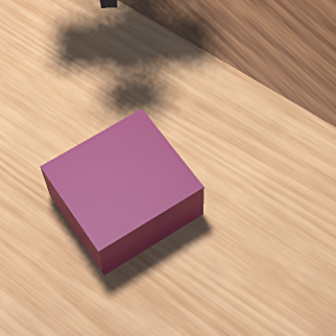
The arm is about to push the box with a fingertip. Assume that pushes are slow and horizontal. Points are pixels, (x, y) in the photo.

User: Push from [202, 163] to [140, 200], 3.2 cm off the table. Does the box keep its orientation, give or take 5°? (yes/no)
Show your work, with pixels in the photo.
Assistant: In the photo, it goes mostly left.
The center of mass is at [123, 190].
The push's line passes below the center of mass.
Pushing left, below the center of mass, turns it clockwise.
Answer: no
